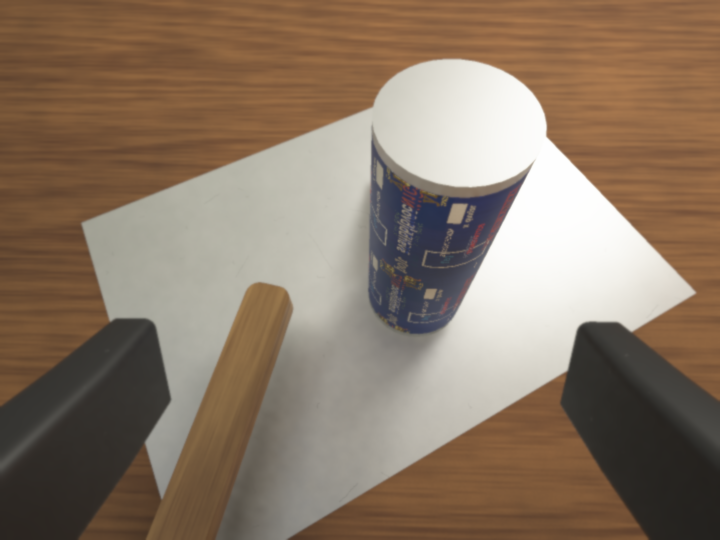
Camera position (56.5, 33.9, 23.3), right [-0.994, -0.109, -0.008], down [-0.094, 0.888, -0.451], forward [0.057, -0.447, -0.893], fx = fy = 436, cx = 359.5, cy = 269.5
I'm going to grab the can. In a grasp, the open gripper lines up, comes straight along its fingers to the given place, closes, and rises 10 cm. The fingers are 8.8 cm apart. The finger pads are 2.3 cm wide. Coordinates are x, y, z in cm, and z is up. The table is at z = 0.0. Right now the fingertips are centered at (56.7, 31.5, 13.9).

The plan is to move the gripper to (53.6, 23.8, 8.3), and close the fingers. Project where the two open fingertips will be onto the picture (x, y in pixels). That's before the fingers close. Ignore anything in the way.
(352, 221) and (569, 222)

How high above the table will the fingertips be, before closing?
8.3 cm

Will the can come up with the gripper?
Yes

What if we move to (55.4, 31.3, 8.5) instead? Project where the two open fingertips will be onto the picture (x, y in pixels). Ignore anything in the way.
(270, 403) and (539, 406)

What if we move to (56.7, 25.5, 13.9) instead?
(230, 153) and (545, 153)

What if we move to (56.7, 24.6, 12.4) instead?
(249, 163) and (526, 164)

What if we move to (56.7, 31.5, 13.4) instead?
(171, 368) and (560, 372)

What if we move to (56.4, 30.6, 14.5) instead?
(182, 315) and (594, 318)
